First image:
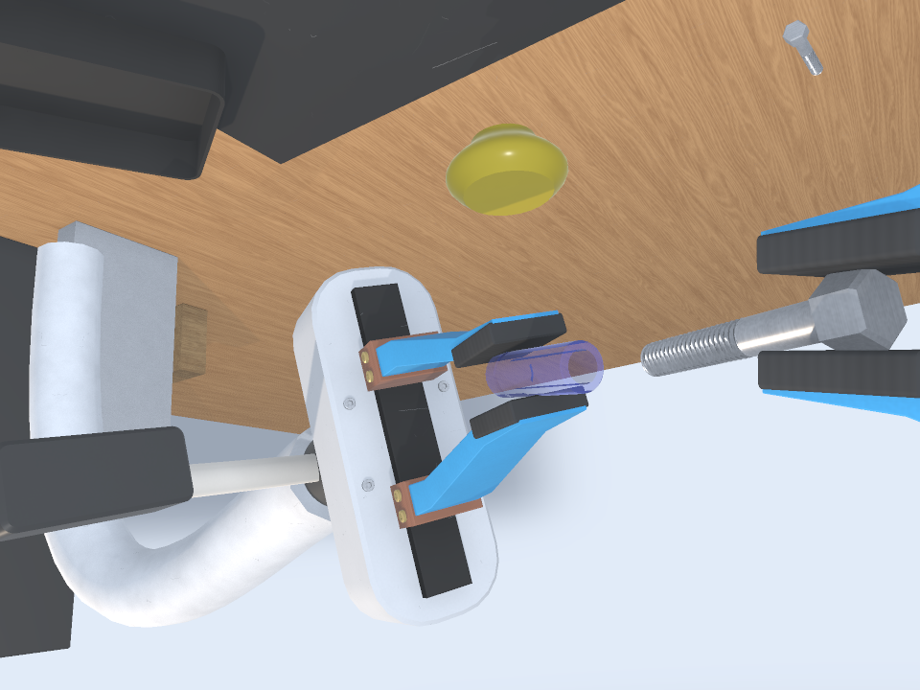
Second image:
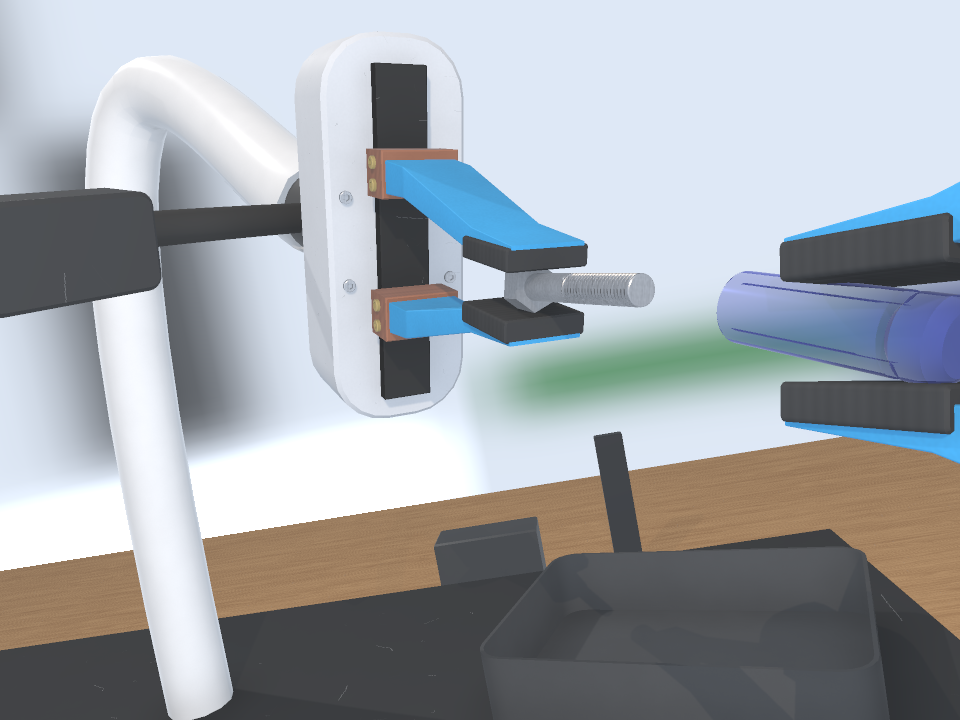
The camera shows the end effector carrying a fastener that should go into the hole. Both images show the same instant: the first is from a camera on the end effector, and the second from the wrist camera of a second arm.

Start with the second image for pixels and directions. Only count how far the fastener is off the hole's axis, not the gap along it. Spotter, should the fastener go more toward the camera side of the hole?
No
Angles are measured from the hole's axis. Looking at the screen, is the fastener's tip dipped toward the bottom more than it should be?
No
